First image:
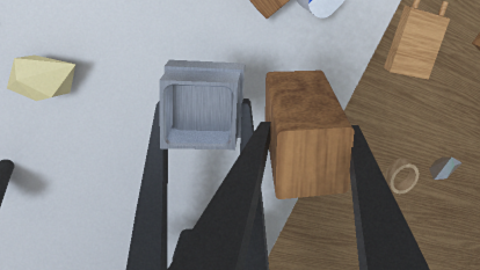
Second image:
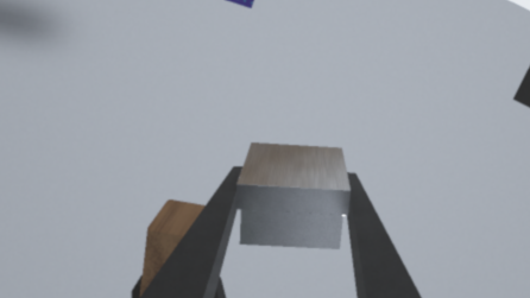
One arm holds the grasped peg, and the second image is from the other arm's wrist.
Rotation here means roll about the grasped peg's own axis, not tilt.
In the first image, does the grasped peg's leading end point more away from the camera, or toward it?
away

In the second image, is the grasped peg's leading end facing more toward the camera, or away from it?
toward

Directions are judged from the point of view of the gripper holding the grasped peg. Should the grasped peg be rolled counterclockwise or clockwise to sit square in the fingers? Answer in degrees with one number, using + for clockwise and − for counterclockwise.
0.0

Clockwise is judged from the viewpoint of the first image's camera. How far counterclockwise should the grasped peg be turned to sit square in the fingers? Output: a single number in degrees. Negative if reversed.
0.0
